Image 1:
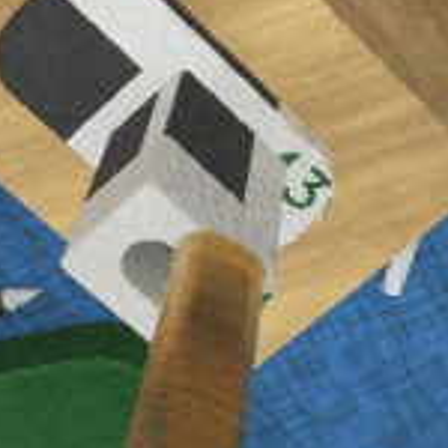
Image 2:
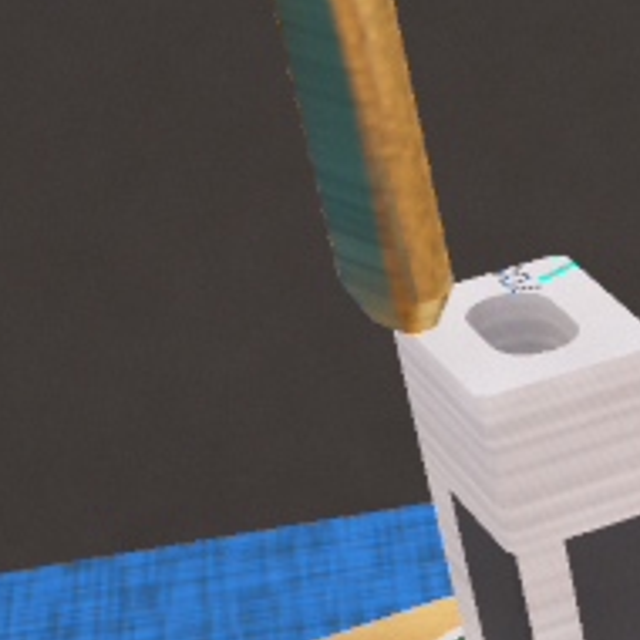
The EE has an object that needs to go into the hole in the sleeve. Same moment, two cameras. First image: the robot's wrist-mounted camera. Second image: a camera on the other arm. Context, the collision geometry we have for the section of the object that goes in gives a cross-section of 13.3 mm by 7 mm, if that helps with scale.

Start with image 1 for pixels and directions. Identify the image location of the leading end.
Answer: [222, 248]
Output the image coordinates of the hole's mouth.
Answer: [167, 280]
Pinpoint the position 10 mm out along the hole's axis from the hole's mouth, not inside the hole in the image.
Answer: [158, 316]
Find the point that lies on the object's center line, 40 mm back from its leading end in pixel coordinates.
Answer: [192, 415]
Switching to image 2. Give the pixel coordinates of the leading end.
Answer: [404, 319]
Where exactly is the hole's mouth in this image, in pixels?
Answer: [521, 323]
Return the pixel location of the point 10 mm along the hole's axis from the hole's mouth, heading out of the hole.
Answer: [503, 228]
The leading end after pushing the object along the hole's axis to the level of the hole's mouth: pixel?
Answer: [412, 352]
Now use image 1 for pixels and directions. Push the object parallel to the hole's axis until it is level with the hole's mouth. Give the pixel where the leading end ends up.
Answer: [224, 236]
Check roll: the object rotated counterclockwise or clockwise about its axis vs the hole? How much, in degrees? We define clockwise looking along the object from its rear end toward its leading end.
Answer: counterclockwise, 19 degrees
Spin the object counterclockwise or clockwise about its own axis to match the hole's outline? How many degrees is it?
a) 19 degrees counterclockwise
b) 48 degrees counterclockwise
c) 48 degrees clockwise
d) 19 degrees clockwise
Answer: d
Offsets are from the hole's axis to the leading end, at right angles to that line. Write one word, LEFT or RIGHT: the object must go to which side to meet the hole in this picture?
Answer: LEFT
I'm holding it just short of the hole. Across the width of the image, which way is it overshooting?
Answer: To the right.
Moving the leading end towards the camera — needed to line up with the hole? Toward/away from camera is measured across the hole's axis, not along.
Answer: no
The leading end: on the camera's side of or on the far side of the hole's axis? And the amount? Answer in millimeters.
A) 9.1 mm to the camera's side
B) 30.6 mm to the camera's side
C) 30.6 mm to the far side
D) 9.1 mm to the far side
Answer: A
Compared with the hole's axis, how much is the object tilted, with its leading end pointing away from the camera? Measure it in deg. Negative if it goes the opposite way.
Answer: 0
